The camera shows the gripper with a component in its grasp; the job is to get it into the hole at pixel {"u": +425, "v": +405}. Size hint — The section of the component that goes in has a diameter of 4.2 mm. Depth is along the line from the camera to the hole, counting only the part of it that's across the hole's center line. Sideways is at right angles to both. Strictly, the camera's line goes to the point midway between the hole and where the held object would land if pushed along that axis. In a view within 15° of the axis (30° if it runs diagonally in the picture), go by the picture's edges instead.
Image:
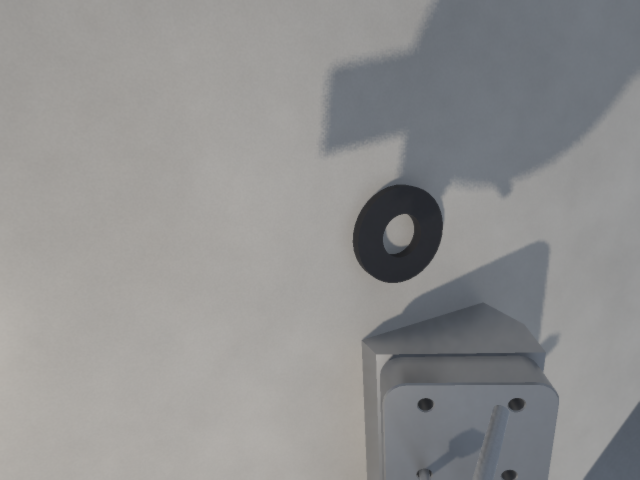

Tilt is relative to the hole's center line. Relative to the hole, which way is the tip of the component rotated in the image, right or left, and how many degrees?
Right, 27.0 degrees
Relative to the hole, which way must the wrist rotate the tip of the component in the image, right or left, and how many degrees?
Left, 27.0 degrees
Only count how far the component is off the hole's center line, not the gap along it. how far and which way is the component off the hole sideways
22 mm right
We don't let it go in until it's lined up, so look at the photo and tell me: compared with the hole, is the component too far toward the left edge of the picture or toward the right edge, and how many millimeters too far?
Toward the right edge, 22 mm
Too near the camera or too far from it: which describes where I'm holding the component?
Too near the camera.
